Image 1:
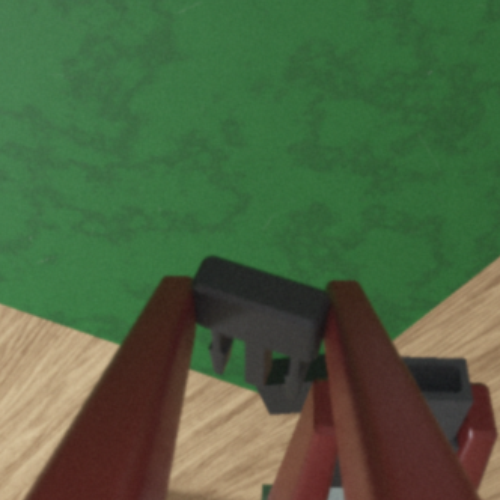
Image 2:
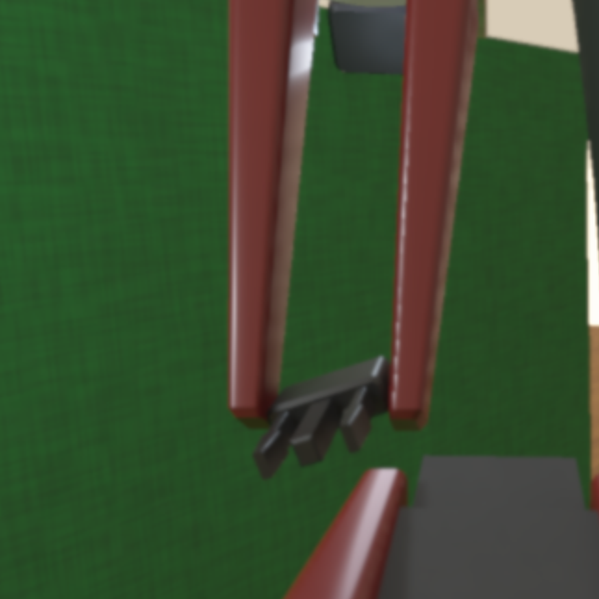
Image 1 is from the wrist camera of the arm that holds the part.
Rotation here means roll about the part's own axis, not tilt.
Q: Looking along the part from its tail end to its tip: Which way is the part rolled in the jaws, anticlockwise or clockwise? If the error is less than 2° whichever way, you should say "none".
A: Clockwise

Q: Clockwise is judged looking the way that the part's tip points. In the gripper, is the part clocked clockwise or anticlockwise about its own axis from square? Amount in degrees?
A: 19° clockwise
